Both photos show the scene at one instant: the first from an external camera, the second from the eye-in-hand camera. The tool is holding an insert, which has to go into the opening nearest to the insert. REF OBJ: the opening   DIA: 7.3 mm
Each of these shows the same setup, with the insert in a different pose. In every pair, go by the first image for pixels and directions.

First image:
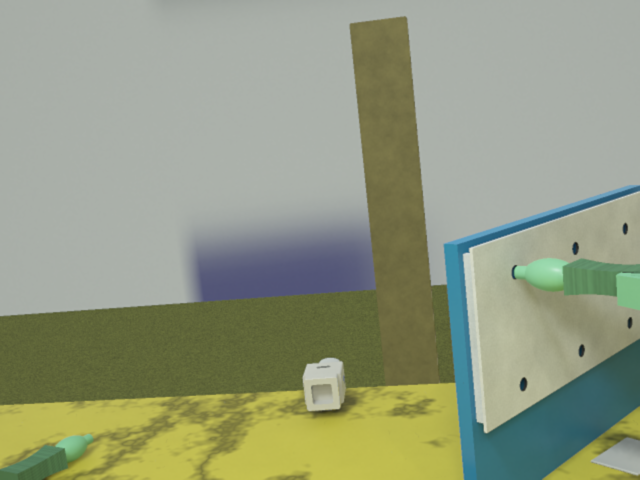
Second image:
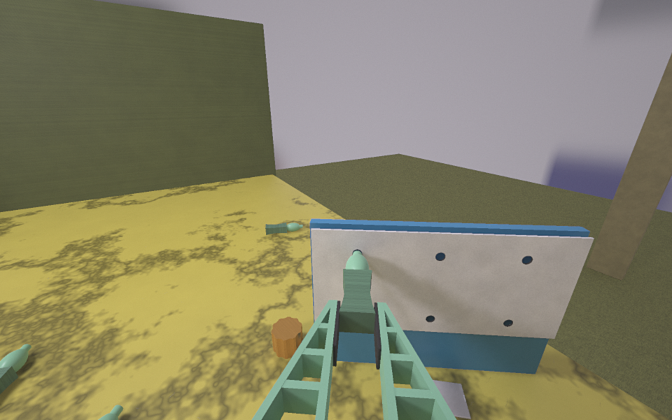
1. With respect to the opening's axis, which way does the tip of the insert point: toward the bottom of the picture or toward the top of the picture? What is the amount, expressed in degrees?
0°

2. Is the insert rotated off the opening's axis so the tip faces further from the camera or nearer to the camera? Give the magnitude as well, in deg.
0°

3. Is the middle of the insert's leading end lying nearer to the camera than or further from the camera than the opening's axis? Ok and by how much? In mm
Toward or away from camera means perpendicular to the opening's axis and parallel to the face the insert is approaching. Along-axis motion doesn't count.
0 mm
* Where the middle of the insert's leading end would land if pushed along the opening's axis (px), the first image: [515, 272]
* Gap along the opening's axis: 1 mm

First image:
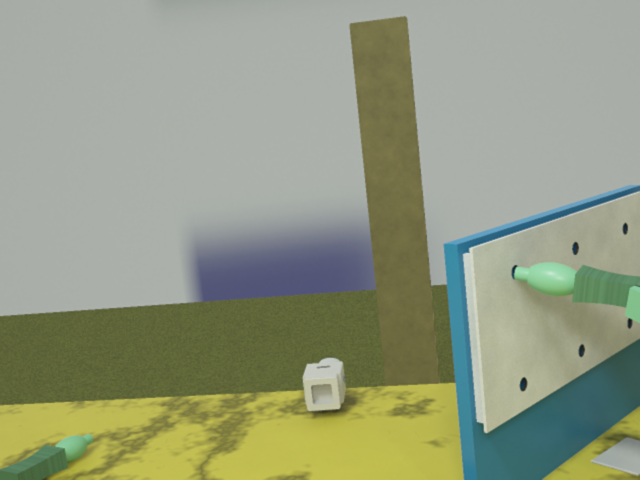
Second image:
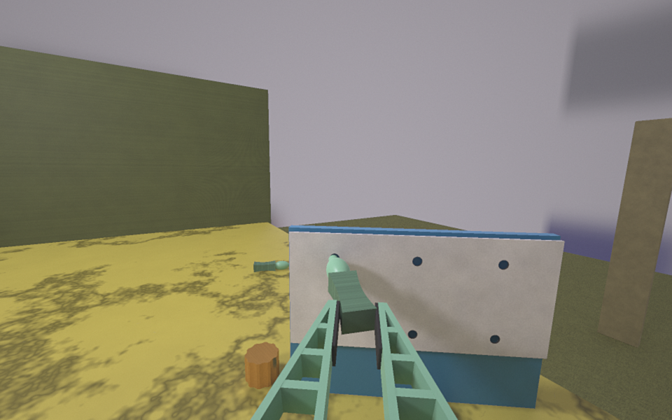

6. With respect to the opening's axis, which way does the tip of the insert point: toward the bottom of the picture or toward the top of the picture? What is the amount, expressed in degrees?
5° up

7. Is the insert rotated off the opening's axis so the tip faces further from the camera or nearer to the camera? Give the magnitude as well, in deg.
19° nearer

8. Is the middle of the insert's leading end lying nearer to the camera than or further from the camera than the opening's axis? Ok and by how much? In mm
1 mm nearer
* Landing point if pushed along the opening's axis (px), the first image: [514, 273]
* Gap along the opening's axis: 1 mm

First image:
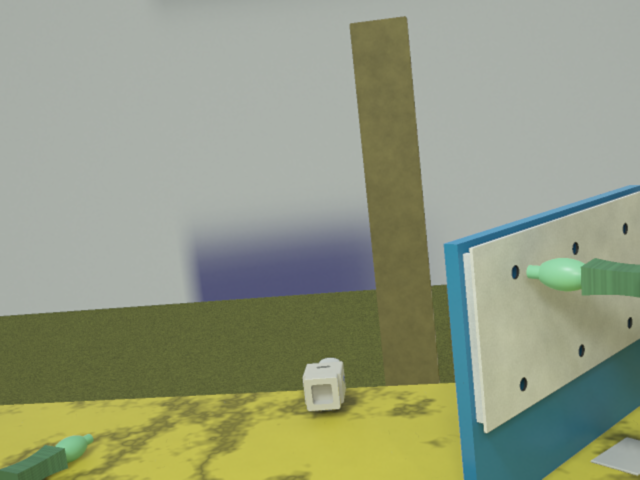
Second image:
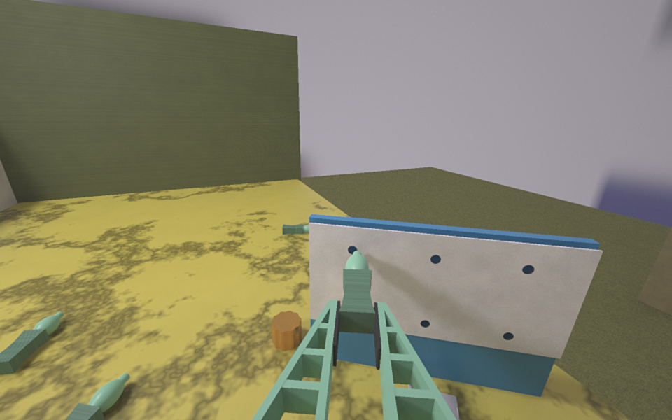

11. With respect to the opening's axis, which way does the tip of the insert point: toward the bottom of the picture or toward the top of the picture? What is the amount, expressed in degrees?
0°

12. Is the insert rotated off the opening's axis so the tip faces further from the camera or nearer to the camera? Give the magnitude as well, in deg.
7° nearer

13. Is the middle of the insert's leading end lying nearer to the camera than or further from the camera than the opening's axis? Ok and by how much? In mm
4 mm further
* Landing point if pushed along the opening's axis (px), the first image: [520, 271]
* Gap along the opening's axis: 5 mm

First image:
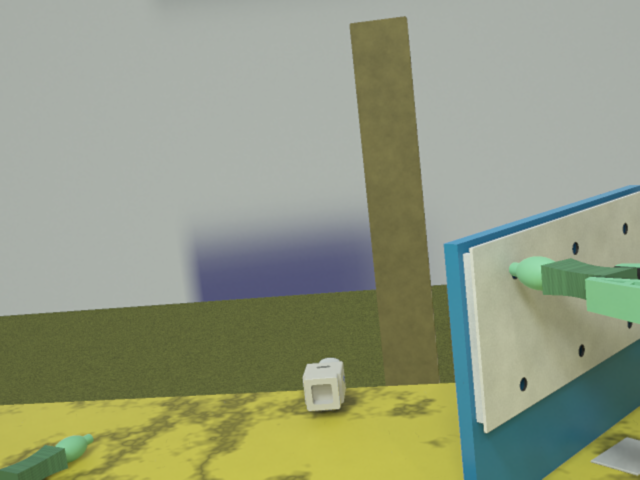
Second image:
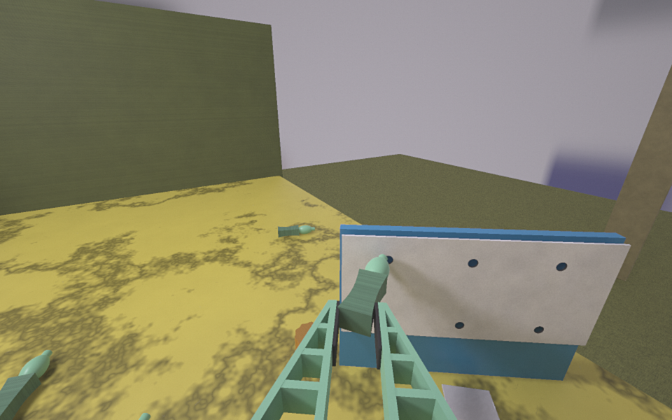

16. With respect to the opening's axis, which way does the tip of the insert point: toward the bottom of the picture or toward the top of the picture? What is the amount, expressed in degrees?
4° up

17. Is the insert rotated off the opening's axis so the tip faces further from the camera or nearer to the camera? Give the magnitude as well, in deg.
17° further

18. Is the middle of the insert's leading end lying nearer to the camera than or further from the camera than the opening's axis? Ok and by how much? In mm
5 mm nearer
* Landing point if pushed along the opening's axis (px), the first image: [510, 268]
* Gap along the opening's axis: 2 mm
